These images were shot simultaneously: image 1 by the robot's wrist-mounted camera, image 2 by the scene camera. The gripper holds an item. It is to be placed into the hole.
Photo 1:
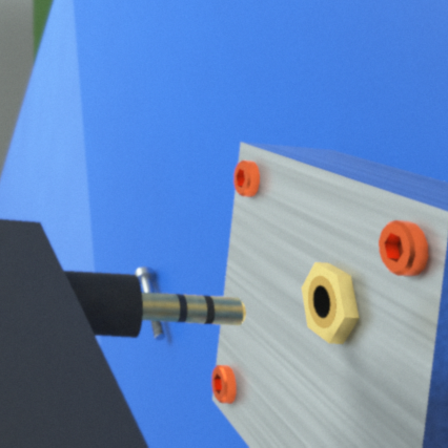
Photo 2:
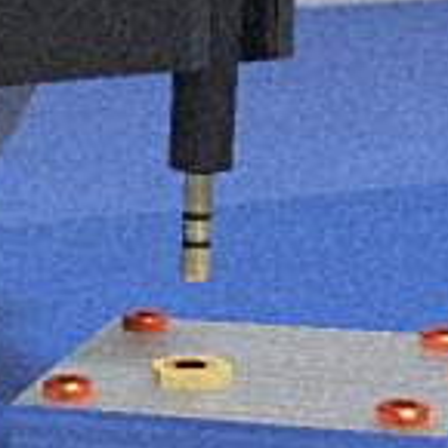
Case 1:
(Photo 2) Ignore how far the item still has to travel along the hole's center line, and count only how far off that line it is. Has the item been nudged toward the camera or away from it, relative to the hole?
Away from it
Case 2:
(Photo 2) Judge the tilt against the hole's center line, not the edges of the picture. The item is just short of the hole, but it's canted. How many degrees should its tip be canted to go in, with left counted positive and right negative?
-2.6°
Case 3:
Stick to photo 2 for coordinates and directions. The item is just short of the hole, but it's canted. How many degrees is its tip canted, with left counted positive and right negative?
+2.6°
